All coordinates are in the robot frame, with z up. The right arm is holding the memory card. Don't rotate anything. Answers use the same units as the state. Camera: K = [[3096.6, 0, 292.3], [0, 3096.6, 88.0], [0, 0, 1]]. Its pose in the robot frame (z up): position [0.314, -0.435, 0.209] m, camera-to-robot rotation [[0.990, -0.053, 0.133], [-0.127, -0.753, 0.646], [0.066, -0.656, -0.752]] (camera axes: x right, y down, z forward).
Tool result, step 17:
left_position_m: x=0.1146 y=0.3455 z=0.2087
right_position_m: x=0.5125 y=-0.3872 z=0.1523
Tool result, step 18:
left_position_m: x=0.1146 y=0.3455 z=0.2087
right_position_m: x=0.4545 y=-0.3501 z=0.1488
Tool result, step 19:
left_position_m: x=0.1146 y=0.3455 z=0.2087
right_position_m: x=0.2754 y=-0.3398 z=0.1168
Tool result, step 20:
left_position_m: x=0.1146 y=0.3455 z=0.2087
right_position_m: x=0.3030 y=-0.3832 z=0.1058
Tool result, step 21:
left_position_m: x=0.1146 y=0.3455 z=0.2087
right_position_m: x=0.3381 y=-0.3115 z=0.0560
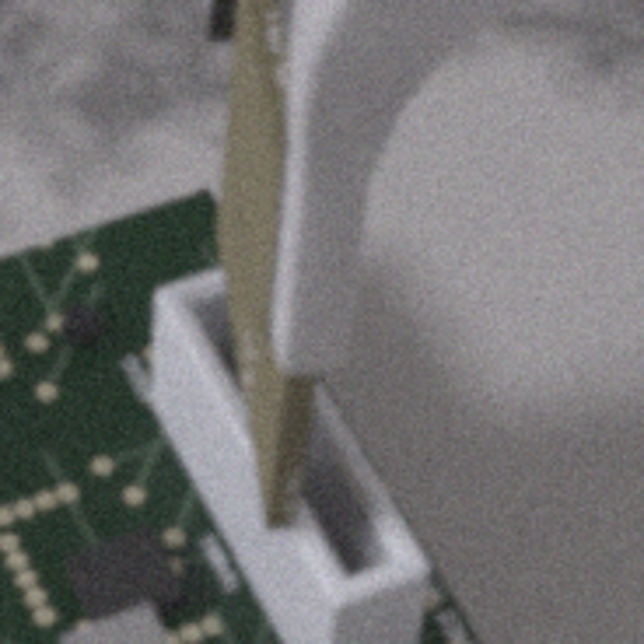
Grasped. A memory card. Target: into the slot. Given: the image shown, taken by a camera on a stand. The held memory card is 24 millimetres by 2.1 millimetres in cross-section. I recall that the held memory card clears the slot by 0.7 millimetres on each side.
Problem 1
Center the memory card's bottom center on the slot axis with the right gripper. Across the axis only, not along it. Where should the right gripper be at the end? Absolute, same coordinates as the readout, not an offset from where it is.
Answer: x=0.3404 y=-0.3142 z=0.0560
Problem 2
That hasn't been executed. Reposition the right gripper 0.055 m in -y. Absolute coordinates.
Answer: x=0.3381 y=-0.3665 z=0.0560
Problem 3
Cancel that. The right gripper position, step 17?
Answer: x=0.5125 y=-0.3872 z=0.1523
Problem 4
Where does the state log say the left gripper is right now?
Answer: x=0.1146 y=0.3455 z=0.2087
